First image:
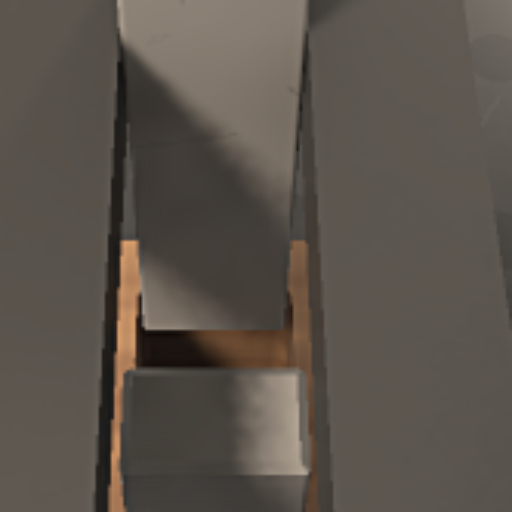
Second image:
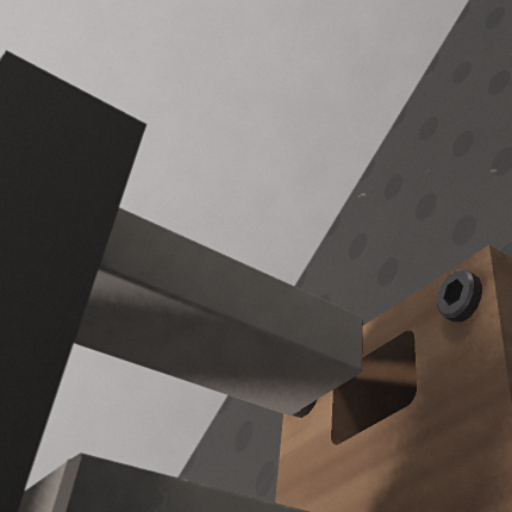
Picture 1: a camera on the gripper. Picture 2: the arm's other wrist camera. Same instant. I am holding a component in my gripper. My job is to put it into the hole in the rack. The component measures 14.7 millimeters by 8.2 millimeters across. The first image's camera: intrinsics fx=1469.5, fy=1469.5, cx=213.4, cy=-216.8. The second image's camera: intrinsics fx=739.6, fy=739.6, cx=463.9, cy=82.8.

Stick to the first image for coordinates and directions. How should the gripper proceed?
It's lined up and straight, so push it straight in.
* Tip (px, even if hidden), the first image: (214, 295)
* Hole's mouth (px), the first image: (214, 330)
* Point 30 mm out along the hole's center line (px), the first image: (214, 194)
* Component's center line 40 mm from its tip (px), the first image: (213, 88)
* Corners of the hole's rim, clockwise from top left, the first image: (137, 283), (291, 283), (295, 379), (134, 379)
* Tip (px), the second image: (329, 367)
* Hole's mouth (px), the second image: (372, 387)
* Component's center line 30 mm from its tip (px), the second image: (122, 286)
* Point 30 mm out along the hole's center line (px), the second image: (181, 312)
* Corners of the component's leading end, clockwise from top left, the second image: (299, 363), (363, 322), (362, 371), (296, 412)
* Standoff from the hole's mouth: 7.6 mm
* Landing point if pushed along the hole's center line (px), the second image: (372, 384)
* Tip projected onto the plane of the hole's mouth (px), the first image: (214, 326)
